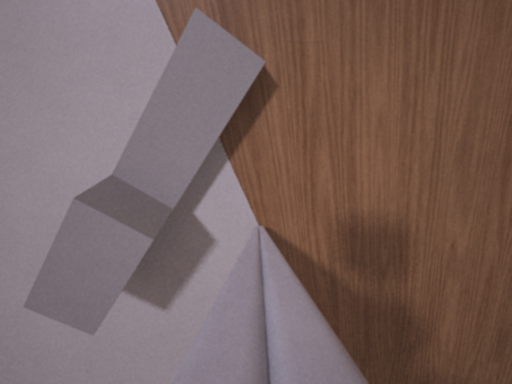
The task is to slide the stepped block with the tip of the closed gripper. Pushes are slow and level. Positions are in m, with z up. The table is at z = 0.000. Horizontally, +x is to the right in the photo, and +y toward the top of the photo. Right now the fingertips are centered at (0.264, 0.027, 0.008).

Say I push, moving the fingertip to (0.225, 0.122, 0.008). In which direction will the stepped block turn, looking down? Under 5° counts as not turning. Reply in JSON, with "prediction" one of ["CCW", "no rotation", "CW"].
{"prediction": "CCW"}

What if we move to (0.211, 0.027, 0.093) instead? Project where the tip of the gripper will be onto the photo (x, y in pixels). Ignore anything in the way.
(104, 371)

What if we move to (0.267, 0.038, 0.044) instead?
(266, 253)
